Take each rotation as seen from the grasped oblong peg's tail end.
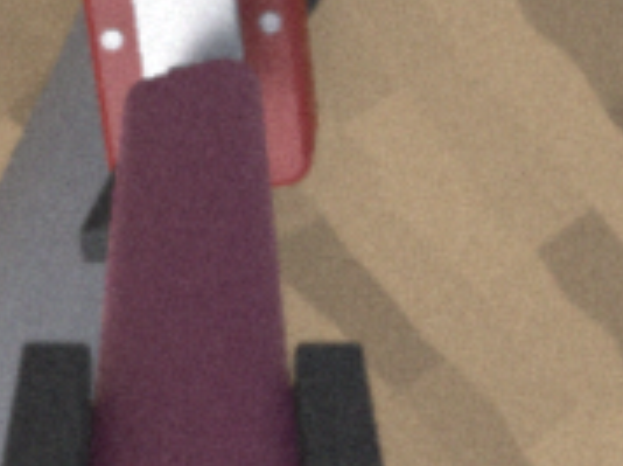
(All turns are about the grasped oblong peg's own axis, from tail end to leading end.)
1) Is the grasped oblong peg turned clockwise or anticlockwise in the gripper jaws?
Anticlockwise
